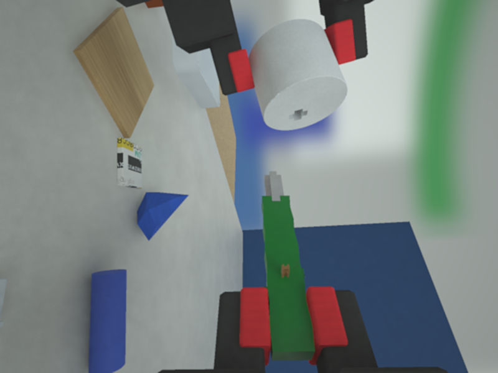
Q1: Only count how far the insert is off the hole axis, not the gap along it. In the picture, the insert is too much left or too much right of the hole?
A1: Too much left
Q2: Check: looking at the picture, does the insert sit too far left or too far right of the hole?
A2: Too far left
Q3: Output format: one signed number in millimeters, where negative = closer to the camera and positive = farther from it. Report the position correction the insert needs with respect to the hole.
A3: -12.9
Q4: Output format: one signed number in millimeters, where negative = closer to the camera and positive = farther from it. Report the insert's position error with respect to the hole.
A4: 12.9
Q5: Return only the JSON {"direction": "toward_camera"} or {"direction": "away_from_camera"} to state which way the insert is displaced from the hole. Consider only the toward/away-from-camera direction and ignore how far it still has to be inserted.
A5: {"direction": "away_from_camera"}
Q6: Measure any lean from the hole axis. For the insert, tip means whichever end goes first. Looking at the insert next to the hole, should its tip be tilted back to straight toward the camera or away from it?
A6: Its tip should be tilted back toward the camera.
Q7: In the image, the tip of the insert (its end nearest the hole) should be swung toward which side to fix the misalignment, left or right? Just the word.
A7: left
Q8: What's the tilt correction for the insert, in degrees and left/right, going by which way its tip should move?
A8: 3° left
